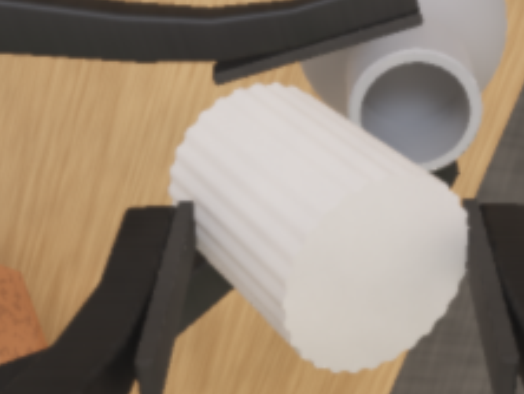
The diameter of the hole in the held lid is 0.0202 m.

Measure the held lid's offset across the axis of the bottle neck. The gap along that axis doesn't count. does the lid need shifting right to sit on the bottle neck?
yes
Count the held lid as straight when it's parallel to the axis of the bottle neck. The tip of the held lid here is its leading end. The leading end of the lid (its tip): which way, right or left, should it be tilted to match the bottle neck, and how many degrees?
Right, 31.2°
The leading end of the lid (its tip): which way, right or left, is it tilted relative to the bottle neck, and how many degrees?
Left, 31.2°
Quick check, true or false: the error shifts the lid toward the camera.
False
